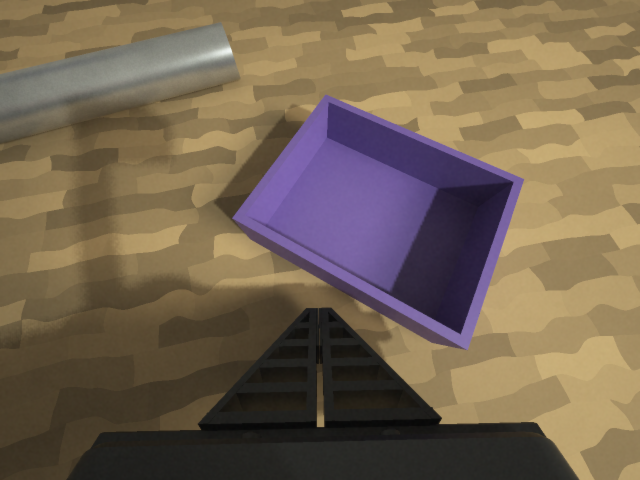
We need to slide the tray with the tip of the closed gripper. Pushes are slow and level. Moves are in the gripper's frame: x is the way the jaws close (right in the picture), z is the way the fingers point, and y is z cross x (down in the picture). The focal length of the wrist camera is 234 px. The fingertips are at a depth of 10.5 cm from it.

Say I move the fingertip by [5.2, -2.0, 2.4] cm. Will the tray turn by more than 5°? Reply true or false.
true

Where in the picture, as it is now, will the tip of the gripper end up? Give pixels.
[423, 248]
